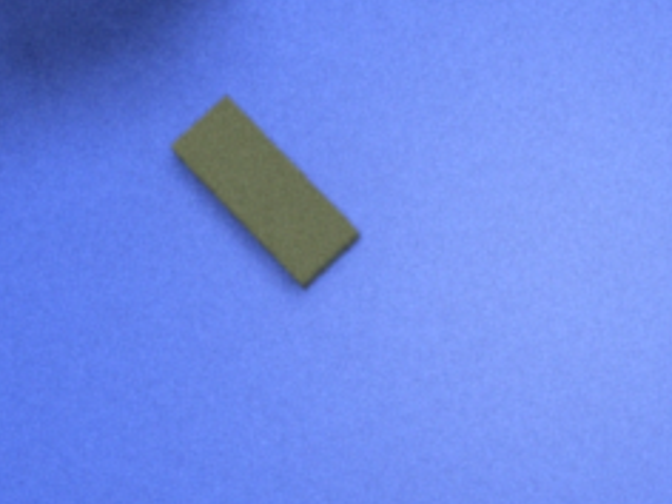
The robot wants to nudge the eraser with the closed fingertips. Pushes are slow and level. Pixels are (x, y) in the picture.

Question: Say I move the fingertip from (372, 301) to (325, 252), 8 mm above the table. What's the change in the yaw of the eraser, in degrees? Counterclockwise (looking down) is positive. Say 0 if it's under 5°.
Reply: 0
